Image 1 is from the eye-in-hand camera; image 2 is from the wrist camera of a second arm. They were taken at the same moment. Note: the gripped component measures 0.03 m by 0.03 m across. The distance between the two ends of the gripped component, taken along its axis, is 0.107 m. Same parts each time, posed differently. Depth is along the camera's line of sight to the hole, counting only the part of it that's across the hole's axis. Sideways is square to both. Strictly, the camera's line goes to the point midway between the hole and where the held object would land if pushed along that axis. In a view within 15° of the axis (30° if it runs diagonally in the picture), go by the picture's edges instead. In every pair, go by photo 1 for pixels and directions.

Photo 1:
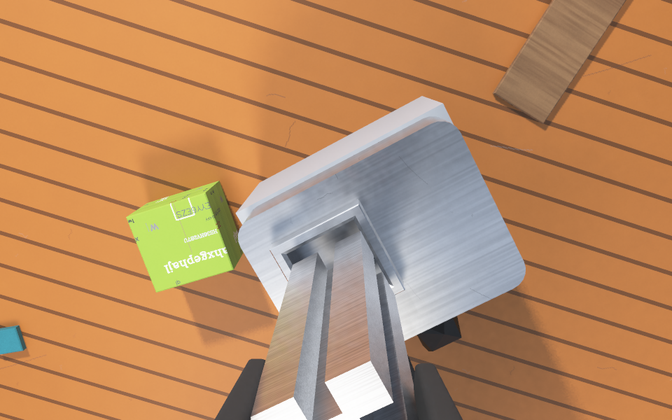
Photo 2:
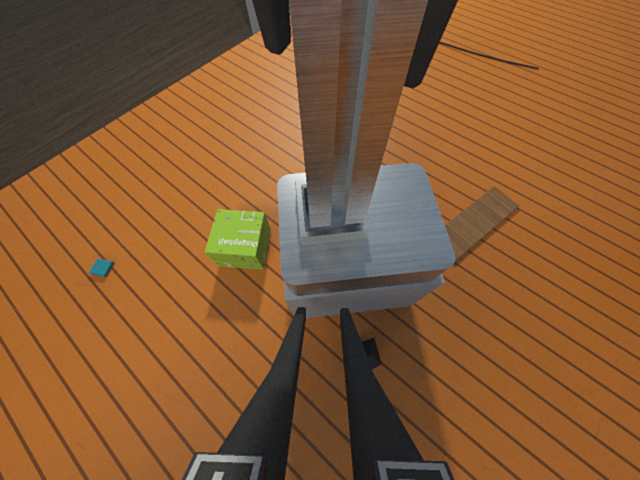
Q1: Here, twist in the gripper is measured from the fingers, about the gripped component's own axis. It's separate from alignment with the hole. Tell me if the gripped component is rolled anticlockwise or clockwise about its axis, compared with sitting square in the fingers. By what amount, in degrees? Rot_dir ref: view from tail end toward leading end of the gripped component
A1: Anticlockwise, 29°
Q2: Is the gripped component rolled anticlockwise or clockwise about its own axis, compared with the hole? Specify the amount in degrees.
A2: 0°
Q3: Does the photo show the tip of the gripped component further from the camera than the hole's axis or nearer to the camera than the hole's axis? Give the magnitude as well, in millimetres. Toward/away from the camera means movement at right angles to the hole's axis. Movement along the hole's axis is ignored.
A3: Further, 1.8 mm
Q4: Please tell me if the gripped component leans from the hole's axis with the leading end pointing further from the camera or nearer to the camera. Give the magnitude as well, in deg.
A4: 0°
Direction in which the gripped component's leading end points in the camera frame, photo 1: [0.02, -0.22, 0.97]

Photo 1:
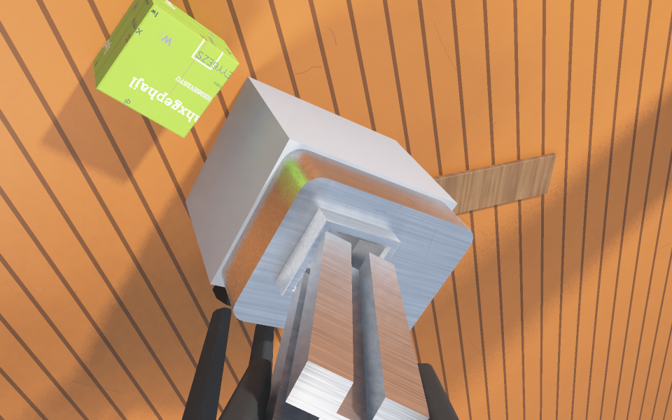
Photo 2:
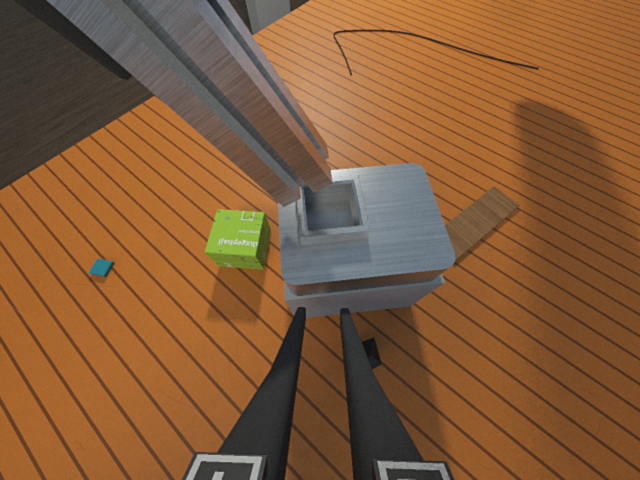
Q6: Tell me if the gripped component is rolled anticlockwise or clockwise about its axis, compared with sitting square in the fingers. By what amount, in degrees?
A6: Clockwise, 26°
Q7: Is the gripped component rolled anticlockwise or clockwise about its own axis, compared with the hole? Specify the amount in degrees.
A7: Anticlockwise, 1°
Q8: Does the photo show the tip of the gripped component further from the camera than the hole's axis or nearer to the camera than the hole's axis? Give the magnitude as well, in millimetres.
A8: Nearer, 14.9 mm
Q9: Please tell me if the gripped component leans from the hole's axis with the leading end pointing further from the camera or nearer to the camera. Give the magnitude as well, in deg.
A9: Further, 28°
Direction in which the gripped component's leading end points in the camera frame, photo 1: [0.02, -0.22, 0.97]

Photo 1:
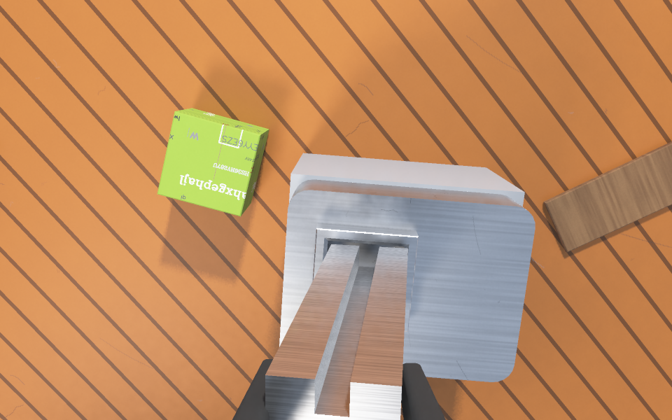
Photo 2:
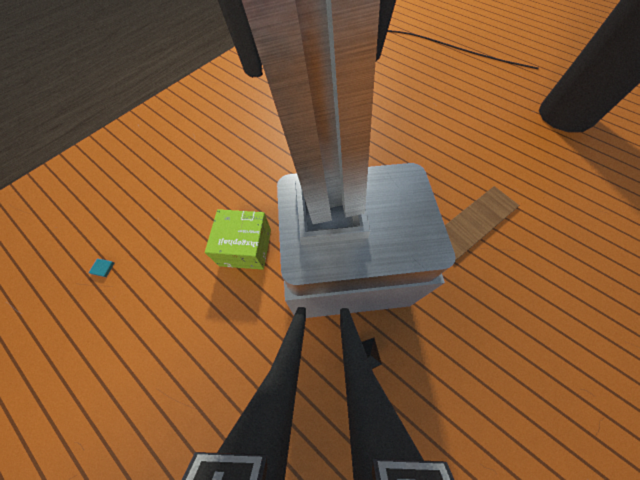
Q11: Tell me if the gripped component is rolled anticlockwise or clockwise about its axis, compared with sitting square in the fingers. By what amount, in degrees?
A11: 0°
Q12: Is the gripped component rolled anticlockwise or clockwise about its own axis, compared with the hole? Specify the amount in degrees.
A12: Anticlockwise, 3°
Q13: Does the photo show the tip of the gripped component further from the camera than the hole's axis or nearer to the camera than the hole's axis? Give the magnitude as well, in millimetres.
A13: Nearer, 1.1 mm
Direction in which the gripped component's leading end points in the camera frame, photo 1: [0.13, -0.21, 0.97]

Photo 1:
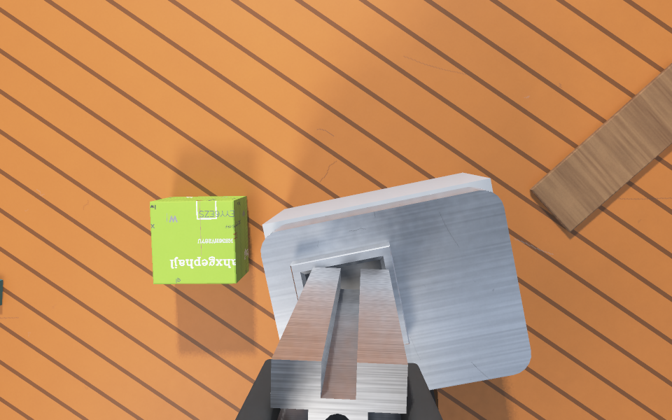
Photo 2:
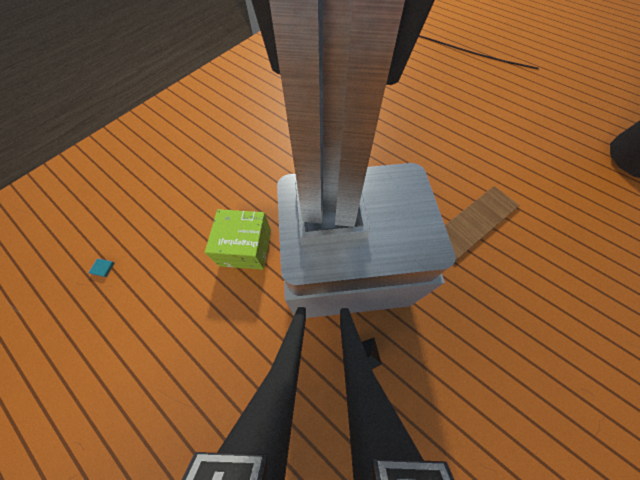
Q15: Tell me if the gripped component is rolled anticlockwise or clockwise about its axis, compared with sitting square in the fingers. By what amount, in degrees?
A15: 0°
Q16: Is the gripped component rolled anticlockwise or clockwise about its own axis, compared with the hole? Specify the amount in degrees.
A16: Clockwise, 13°
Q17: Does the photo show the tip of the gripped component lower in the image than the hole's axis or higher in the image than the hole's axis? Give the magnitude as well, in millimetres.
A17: Higher, 0.2 mm
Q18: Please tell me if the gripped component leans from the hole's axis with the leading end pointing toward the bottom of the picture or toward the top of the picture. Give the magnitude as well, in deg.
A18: 0°
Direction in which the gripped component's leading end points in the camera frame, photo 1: [0.05, -0.09, 0.99]

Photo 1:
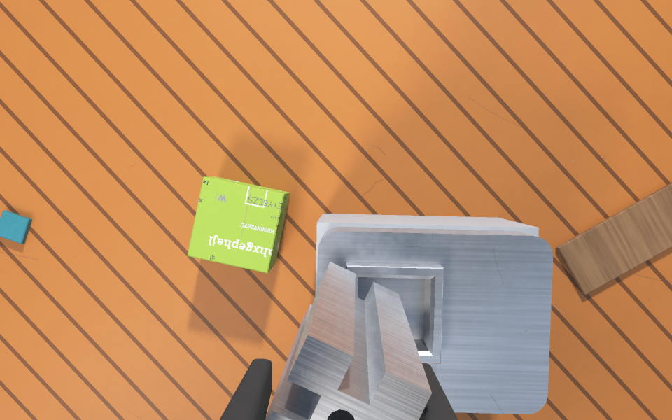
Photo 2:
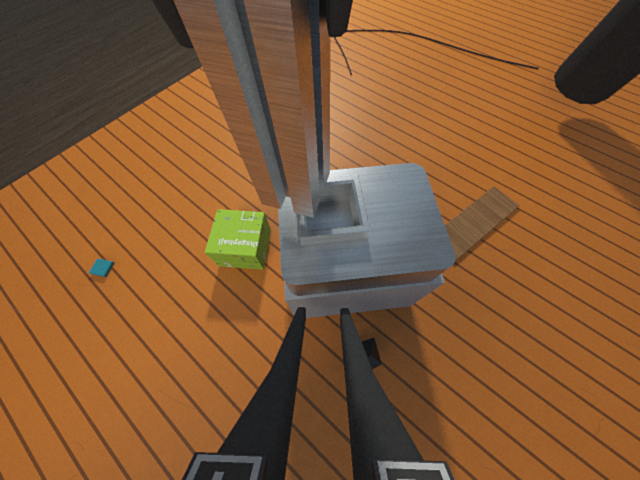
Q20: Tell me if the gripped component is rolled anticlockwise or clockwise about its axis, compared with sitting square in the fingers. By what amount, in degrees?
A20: Clockwise, 24°
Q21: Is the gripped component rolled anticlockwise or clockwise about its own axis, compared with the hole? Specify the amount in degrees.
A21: Clockwise, 24°
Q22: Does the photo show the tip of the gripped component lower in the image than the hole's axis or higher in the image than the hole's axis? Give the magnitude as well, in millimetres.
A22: Higher, 4.4 mm
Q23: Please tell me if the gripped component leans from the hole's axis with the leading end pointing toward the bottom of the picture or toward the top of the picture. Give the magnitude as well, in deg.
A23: Up, 1°
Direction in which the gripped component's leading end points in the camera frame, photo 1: [0.04, -0.06, 1.00]
